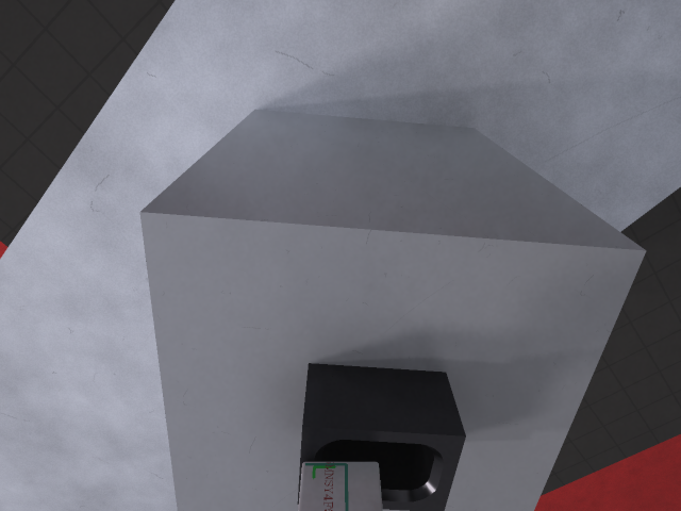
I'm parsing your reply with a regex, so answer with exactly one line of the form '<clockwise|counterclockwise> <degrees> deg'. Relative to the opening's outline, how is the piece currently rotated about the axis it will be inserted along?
counterclockwise 5 deg
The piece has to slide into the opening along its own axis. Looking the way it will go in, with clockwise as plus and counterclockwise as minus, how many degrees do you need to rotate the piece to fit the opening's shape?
+5°
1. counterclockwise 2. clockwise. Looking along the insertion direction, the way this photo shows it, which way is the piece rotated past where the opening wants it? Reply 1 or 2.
1
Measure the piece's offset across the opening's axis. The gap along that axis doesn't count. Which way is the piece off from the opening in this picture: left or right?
left
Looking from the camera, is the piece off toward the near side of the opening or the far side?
Near side
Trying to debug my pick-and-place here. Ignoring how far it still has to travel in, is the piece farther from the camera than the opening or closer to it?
Closer
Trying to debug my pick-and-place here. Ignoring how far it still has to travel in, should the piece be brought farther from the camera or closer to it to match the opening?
Farther
